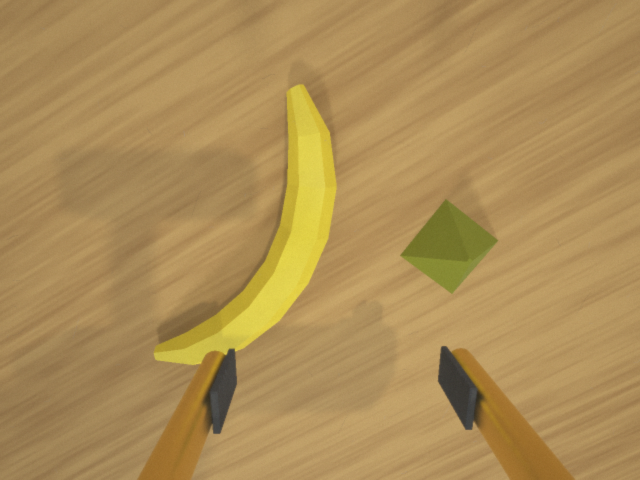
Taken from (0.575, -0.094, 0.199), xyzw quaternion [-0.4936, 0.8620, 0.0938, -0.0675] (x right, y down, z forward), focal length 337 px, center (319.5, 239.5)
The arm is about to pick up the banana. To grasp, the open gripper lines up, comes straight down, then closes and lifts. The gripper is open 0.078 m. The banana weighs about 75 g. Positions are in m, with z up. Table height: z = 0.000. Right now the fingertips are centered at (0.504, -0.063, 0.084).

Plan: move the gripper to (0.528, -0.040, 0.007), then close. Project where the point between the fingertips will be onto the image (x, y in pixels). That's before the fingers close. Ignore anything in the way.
(274, 276)

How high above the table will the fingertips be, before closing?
0.007 m

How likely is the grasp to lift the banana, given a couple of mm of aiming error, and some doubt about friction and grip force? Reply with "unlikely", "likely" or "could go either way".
likely

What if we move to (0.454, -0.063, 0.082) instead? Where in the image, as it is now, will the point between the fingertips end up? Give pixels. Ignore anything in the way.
(396, 453)

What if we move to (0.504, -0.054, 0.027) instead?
(314, 312)

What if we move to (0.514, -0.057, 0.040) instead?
(310, 305)
